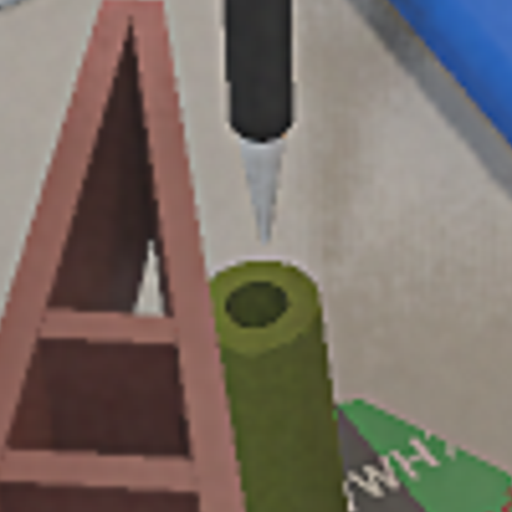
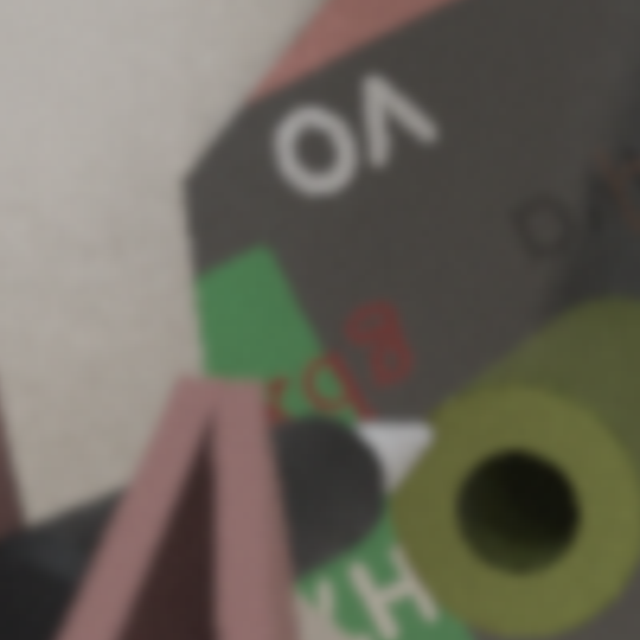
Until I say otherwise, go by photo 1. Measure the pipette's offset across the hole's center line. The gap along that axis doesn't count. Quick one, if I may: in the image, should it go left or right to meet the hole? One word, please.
left
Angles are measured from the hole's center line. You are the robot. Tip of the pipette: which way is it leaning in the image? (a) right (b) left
b
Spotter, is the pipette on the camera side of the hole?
Yes
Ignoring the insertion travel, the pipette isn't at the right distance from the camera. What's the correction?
Move it farther from the camera.
